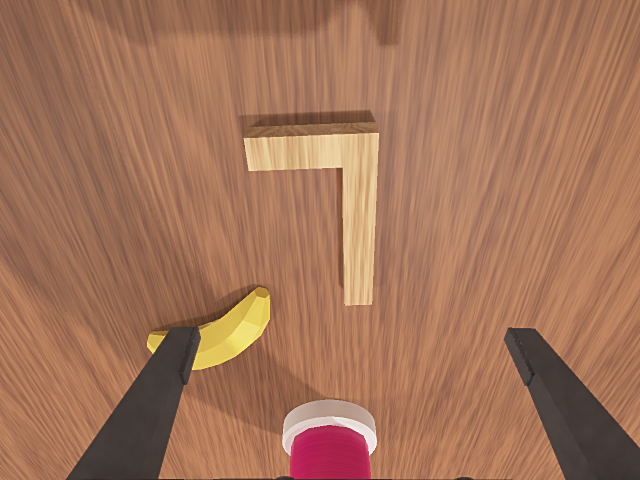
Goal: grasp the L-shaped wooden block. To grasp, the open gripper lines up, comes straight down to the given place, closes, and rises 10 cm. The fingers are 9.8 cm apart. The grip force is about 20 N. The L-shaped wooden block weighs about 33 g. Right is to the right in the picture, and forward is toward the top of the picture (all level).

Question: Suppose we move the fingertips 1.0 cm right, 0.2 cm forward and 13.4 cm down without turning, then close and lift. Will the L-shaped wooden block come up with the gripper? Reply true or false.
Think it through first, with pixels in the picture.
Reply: Open fingertips: (270, 152) and (440, 153)
Their height above the table: 0.3 cm
Way in: a finger hits the L-shaped wooden block at (267, 158).
Answer: false
